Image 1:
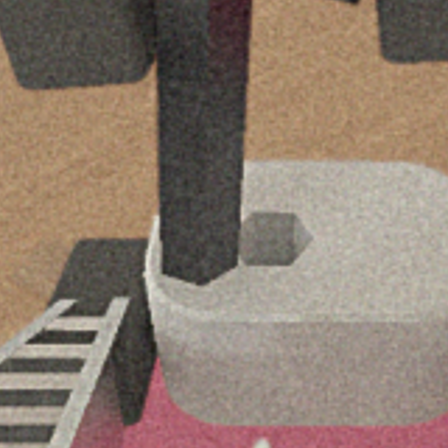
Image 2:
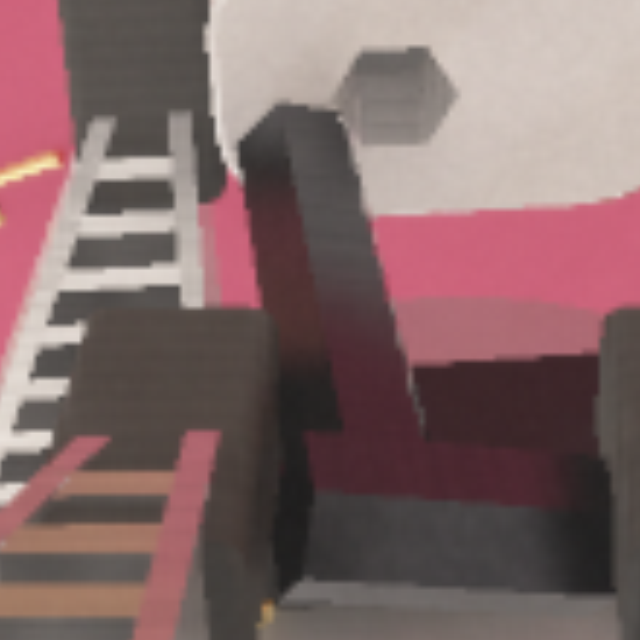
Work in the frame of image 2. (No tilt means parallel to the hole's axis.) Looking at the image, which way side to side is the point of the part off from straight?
Left
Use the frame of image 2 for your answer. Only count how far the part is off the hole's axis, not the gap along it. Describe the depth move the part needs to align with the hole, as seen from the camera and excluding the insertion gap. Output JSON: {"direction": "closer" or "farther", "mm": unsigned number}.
{"direction": "closer", "mm": 2.9}
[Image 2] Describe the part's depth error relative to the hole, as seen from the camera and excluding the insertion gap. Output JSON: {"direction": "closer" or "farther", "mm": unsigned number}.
{"direction": "farther", "mm": 2.9}
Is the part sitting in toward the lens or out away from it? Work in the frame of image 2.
out
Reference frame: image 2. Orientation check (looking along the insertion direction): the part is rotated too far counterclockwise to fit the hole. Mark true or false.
False
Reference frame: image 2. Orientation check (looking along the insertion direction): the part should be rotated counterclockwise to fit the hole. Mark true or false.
True
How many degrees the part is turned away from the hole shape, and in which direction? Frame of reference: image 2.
16° clockwise
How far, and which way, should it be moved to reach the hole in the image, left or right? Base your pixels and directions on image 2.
6.8 mm right
